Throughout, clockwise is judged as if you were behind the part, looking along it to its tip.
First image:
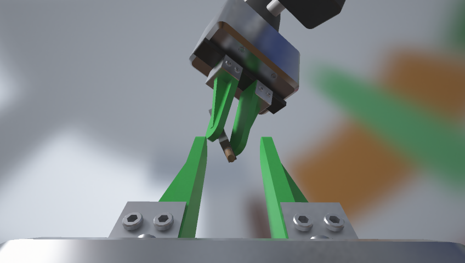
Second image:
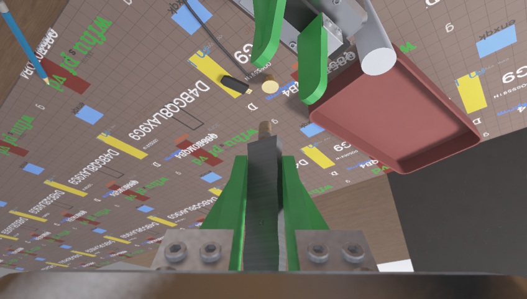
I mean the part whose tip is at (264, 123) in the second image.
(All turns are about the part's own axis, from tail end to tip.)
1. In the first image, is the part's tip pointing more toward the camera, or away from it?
toward

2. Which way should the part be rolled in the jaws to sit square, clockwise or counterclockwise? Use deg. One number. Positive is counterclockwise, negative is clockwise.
-30.0
